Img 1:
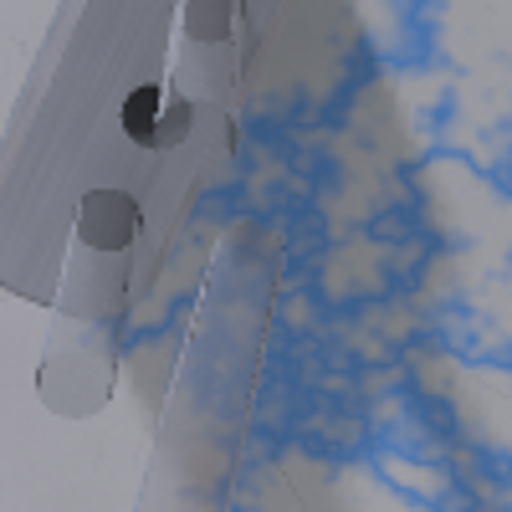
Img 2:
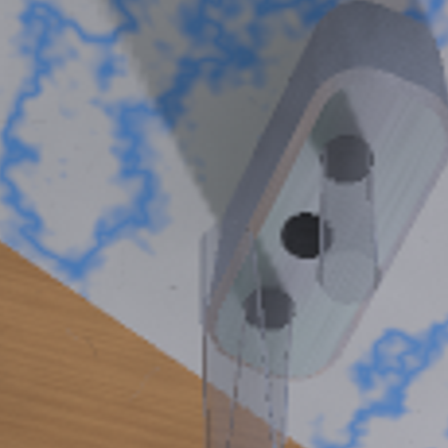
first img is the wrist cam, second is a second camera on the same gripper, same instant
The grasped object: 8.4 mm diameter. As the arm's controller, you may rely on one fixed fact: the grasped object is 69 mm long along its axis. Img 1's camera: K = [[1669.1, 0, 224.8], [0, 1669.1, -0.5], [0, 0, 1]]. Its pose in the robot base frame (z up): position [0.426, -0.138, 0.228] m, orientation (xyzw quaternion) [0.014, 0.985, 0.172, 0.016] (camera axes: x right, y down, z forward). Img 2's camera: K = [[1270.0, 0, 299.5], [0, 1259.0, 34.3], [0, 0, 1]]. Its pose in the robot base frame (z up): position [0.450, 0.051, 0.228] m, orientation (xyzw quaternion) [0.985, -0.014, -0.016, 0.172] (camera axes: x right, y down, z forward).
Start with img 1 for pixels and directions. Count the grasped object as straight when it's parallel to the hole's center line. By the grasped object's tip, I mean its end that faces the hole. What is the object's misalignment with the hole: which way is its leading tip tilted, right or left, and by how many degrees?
Right, 6 degrees

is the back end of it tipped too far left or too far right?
left

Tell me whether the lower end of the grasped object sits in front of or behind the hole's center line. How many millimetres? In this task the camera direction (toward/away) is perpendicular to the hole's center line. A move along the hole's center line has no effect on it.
behind, 7.9 mm

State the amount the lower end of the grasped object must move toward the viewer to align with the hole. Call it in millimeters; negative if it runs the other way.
7.9

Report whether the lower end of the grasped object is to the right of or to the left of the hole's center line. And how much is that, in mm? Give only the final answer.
right, 12.6 mm

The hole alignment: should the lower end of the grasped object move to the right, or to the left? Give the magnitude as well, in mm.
left, 12.6 mm
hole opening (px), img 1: x=157, y=116
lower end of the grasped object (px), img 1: x=249, y=253
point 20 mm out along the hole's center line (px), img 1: x=145, y=188
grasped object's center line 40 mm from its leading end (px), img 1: x=196, y=454
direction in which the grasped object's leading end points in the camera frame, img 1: [0.14, -0.33, 0.93]
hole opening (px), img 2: x=306, y=236
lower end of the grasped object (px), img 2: x=227, y=241
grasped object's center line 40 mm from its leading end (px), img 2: x=237, y=401
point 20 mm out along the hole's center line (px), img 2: x=304, y=299
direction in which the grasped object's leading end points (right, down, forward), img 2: [-0.08, -0.35, 0.93]
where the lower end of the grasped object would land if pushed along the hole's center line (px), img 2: x=236, y=188
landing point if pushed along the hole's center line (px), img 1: x=251, y=182

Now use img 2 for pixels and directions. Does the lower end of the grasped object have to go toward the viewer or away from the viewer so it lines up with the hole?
away
